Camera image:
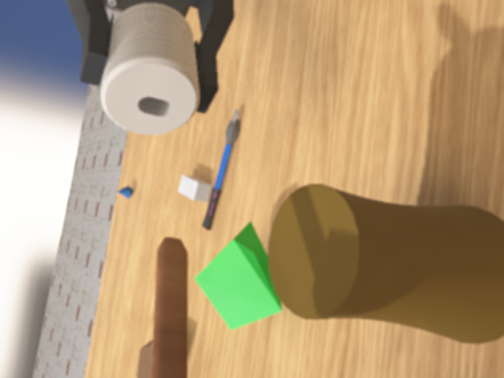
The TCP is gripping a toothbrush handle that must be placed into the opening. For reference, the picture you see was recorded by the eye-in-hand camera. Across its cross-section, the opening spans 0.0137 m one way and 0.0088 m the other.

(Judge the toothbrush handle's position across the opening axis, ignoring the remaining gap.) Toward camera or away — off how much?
5.8 mm away from the camera.
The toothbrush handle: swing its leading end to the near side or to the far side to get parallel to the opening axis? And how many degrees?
6.7 degrees to the far side
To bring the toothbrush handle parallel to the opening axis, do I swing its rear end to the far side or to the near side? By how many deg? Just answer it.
6.7 degrees to the near side
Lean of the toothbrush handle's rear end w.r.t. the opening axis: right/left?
left
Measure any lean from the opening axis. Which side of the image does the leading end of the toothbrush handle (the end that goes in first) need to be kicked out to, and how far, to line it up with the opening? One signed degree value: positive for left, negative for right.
2.8°
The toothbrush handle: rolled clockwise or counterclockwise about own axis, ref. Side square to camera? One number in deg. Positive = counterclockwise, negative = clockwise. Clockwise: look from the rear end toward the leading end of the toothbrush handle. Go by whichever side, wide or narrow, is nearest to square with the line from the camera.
-20.3
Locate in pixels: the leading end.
[172, 239]
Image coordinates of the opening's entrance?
[154, 106]
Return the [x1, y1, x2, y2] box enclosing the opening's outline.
[137, 96, 171, 116]
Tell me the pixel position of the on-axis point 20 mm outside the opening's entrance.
[154, 141]
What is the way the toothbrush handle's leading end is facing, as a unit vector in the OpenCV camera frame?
[0.02, -0.78, 0.63]
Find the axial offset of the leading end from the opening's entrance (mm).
58.7
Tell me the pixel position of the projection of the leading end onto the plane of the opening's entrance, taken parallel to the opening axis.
[168, 117]
